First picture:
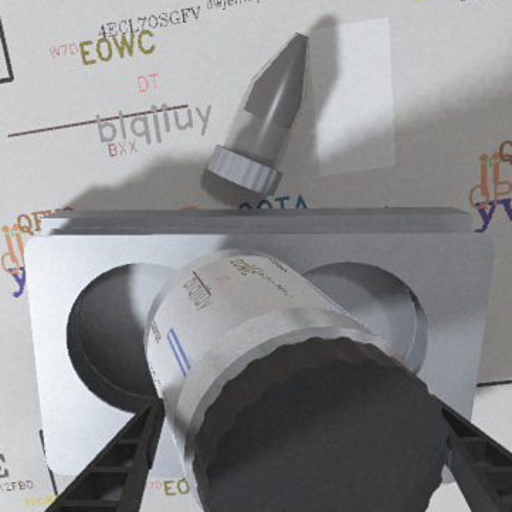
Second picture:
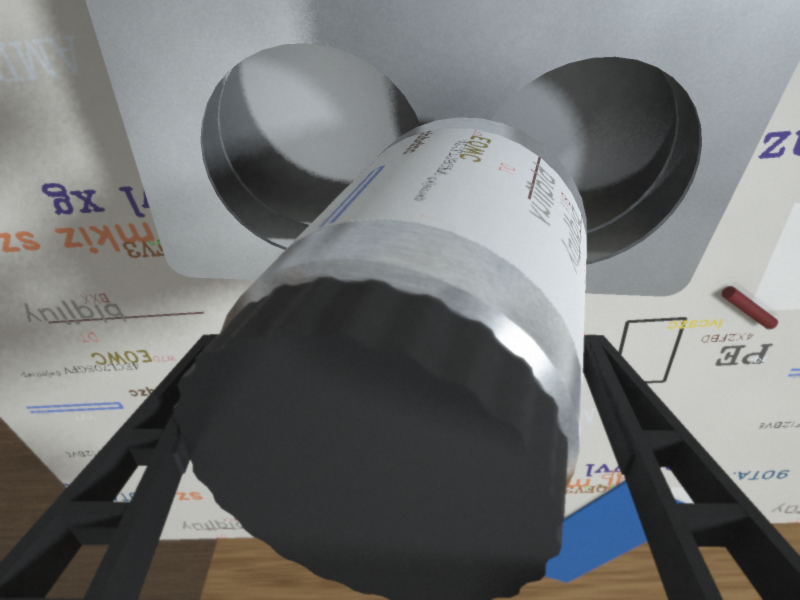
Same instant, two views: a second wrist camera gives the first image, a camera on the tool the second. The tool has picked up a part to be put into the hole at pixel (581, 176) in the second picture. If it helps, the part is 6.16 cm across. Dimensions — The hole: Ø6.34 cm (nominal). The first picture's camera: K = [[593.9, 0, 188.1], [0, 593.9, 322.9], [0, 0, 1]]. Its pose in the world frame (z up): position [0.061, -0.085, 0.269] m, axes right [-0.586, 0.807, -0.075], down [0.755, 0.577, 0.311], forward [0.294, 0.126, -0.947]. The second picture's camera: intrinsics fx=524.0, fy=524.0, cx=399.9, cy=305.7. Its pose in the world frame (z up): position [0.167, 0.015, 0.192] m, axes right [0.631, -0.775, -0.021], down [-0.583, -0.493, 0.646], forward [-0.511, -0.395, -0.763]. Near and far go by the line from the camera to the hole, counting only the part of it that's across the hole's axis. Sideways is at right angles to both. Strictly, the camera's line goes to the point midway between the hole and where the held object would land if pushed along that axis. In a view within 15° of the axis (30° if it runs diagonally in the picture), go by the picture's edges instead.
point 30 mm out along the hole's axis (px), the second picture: (612, 233)
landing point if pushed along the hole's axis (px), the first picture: (229, 318)
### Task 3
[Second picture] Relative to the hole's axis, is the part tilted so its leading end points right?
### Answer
yes
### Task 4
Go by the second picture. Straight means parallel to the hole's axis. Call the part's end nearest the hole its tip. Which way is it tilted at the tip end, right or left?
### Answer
right
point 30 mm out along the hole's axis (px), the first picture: (133, 372)
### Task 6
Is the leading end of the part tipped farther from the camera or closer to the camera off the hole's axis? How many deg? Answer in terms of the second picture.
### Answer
11 degrees farther
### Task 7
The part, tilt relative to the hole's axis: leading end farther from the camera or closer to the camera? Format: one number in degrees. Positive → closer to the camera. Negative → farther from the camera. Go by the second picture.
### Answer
-11
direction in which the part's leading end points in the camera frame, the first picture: [-0.20, -0.37, 0.91]
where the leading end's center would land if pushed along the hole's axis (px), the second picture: (462, 202)
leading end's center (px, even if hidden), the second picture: (466, 231)
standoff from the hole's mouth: 15.8 mm
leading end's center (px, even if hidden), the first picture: (229, 332)
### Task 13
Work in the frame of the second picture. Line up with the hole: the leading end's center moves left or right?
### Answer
right
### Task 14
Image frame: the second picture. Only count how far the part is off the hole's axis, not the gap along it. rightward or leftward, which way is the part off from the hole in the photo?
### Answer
leftward
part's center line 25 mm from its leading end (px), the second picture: (446, 278)
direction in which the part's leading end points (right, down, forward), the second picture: [0.29, -0.55, 0.78]
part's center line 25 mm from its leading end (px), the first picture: (250, 362)
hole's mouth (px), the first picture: (145, 342)
